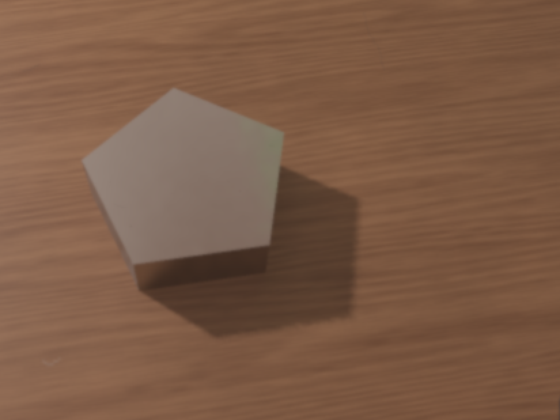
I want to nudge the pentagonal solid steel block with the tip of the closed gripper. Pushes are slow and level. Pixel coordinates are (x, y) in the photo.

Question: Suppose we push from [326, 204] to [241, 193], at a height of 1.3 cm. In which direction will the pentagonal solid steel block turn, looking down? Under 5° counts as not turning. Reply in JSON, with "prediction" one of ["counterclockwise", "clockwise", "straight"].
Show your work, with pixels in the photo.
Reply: In the photo, it goes mostly left.
The center of mass is at [189, 190]. Projected to the push's height, it's at [188, 186].
The push's line passes through the center of mass.
Pushing left, through the center of mass, slides it with almost no turn.
Answer: {"prediction": "straight"}
